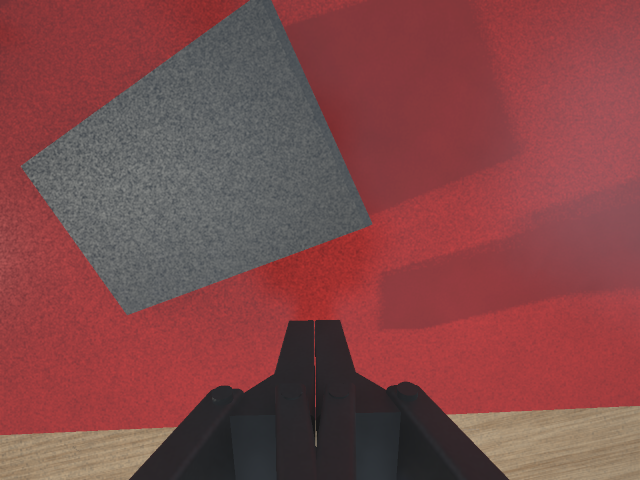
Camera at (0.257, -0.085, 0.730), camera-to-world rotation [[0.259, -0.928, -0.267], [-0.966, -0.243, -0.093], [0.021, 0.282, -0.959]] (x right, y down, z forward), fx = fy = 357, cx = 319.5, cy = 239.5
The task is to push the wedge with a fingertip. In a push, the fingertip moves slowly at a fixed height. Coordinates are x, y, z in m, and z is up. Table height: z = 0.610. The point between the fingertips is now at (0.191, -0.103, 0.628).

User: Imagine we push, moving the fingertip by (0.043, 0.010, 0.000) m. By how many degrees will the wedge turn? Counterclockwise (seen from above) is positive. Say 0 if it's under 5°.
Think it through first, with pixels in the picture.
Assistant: The push goes from (314, 351) to (319, 219).
In the picture, it goes mostly up.
The center of mass is at (222, 171). Projected to the push's height, it's at (215, 173).
The push's line passes right of the center of mass.
Pushing up, right of the center of mass, turns it counterclockwise.
Answer: 17
